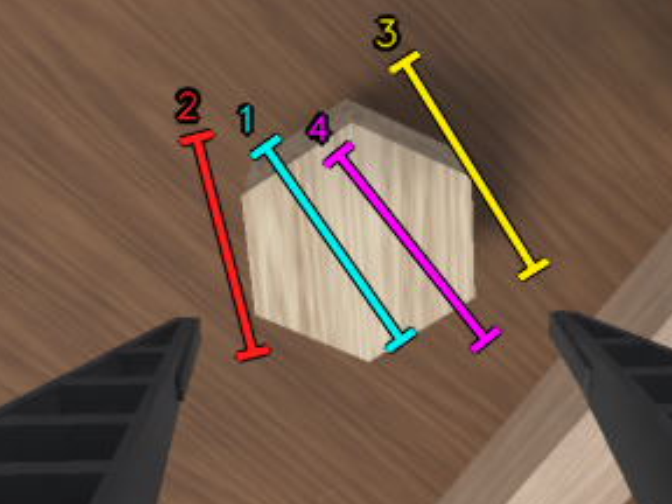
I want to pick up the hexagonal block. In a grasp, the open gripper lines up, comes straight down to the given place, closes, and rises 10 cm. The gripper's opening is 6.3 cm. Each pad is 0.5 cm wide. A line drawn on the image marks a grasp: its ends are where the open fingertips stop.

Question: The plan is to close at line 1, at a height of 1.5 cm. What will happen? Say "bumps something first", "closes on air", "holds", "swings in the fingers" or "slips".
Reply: holds
